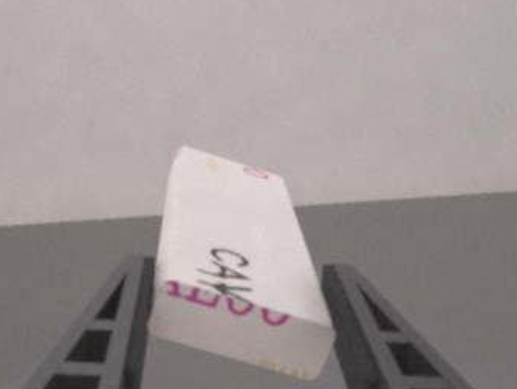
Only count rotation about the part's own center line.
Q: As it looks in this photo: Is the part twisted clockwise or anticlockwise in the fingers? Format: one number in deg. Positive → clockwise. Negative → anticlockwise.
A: 15.7
